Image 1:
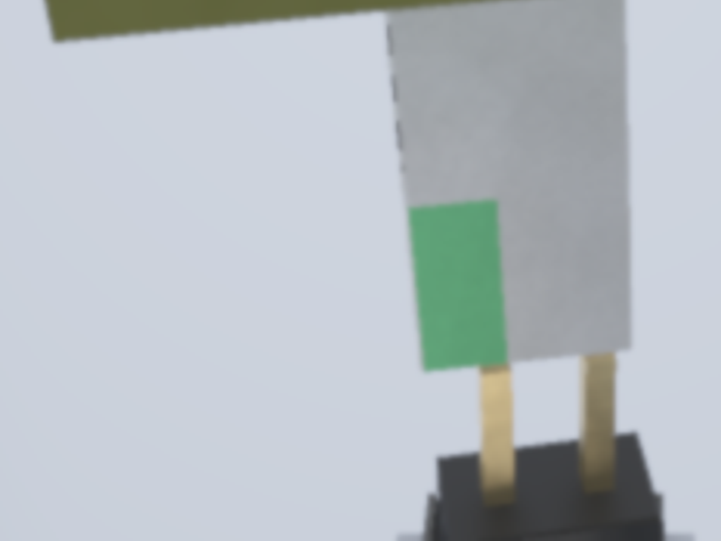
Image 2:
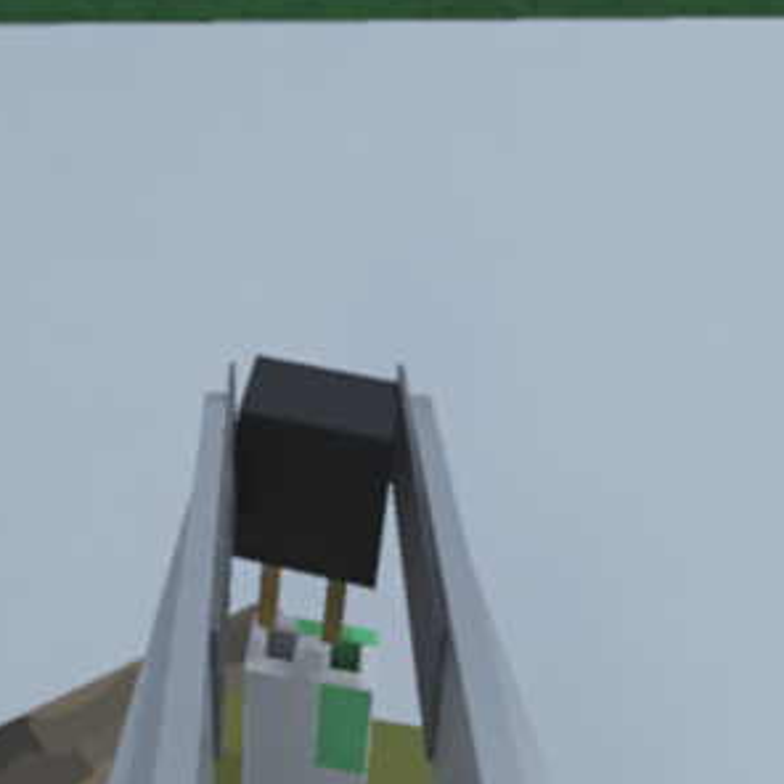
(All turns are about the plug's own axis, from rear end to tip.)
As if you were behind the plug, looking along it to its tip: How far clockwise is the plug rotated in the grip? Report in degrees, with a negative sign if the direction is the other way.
11.5
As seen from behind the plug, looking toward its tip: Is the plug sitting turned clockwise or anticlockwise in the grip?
Clockwise
